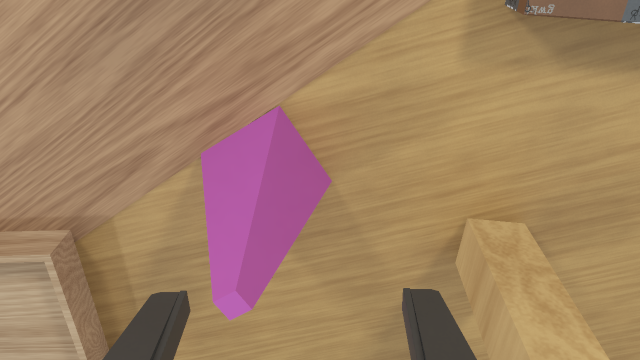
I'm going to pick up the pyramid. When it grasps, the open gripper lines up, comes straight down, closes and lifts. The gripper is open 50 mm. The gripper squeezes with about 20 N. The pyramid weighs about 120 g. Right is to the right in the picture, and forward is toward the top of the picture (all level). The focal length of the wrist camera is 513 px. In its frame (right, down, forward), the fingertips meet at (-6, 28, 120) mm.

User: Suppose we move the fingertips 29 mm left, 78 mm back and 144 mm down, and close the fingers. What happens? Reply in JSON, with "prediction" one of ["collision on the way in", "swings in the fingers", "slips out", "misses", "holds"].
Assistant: {"prediction": "slips out"}

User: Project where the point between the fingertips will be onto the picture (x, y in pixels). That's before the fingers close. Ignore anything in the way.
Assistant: (261, 234)

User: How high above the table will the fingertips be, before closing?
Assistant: 22 mm
